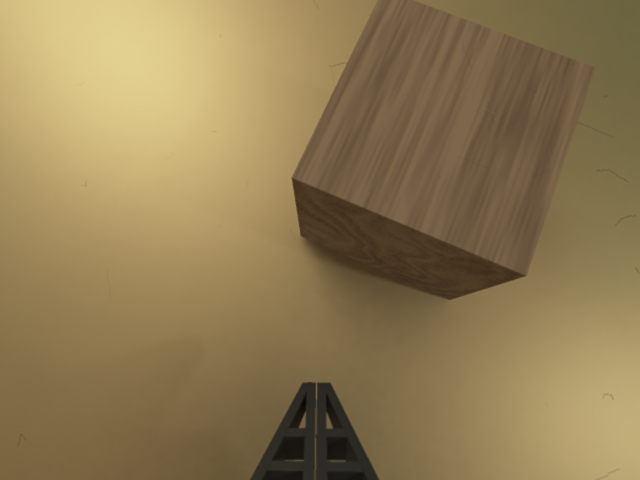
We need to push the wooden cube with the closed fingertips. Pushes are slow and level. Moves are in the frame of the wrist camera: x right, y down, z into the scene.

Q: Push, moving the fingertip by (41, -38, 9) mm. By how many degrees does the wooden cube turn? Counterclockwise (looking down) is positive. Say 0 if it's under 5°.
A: 16

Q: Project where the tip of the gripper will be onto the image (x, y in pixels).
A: (479, 227)
